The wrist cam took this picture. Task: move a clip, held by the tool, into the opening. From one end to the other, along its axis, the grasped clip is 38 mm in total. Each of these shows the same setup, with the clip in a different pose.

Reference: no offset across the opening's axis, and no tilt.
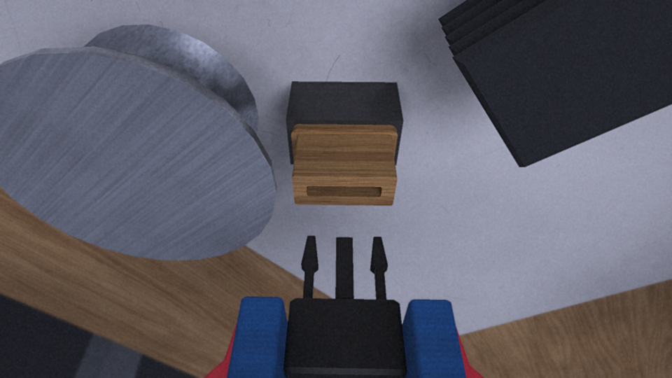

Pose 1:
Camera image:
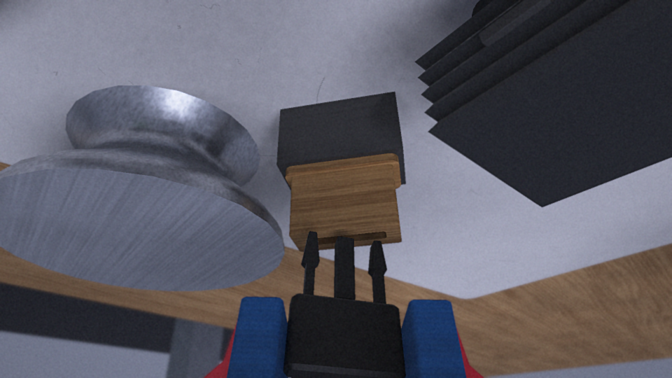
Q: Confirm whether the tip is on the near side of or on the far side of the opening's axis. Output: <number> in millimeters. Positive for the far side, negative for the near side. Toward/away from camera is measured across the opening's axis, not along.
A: -5.1

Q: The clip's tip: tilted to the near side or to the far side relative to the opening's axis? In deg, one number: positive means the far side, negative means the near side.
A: +11

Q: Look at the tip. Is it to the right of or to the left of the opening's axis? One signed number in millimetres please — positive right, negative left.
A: -0.7

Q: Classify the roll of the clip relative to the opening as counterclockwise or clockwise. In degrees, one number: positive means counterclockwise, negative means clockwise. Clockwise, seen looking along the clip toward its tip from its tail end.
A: -23

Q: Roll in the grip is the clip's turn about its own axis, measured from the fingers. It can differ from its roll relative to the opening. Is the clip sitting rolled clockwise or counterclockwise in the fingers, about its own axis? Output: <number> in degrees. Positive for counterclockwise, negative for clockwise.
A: -12

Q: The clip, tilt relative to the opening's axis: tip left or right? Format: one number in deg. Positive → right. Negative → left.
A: +2
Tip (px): (344, 240)
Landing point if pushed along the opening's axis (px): (343, 231)
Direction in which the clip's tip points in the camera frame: [0.02, -0.73, 0.68]

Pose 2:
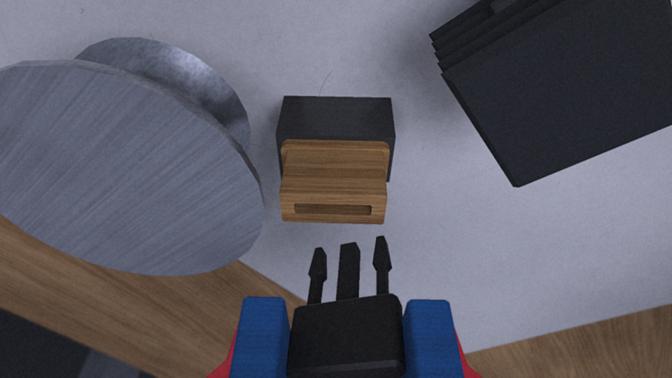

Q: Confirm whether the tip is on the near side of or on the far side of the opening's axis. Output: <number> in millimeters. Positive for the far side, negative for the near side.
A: +2.0

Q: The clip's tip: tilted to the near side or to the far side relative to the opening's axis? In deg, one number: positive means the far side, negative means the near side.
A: +4

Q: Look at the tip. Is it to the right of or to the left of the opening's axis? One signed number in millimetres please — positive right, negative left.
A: +5.6

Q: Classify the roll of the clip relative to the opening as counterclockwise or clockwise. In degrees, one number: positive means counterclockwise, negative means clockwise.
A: +21

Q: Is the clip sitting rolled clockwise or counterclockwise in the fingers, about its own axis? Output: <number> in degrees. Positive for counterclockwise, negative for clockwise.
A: +21

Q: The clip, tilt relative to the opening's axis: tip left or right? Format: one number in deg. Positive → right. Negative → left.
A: +3
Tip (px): (350, 246)
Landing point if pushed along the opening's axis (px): (350, 214)
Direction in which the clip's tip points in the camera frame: [0.08, -0.66, 0.75]

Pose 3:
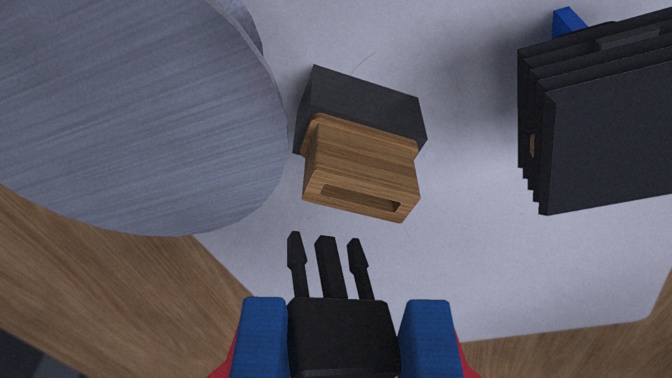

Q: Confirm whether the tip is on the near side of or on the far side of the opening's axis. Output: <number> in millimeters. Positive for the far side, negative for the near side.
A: +5.6

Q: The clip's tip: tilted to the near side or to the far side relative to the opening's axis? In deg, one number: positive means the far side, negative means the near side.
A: -4

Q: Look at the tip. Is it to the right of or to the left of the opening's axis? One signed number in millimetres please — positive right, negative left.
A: -10.7

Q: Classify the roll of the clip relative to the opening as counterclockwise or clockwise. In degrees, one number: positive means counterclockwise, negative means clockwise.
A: -6

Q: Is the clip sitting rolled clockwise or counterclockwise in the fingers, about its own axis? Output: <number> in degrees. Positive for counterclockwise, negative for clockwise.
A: -26

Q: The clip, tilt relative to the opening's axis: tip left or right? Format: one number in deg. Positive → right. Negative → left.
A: -11
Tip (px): (324, 238)
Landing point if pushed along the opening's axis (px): (325, 211)
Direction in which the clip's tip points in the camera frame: [-0.18, -0.75, 0.64]

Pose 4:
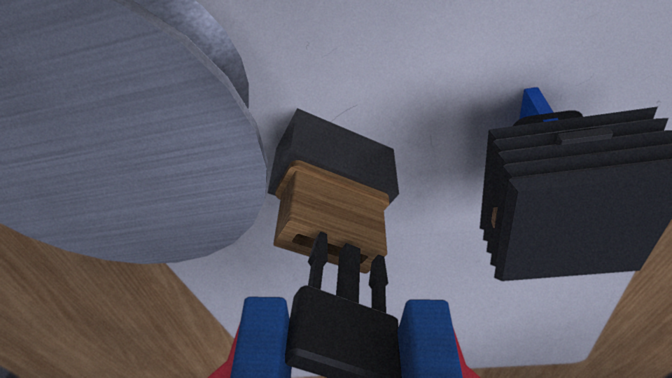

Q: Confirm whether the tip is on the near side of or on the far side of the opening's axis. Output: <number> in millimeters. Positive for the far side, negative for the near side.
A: -3.0

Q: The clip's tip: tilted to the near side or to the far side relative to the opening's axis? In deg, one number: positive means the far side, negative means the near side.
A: +6

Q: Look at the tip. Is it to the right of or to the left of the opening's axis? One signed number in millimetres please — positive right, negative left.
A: +5.7

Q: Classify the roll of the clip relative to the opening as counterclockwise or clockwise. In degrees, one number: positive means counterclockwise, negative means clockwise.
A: +1

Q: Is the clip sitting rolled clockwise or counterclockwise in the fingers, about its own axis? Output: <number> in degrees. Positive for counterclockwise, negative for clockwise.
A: -26

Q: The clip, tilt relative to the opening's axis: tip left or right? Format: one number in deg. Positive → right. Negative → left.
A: +3
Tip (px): (349, 248)
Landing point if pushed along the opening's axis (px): (349, 243)
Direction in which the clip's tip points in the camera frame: [0.08, -0.63, 0.77]
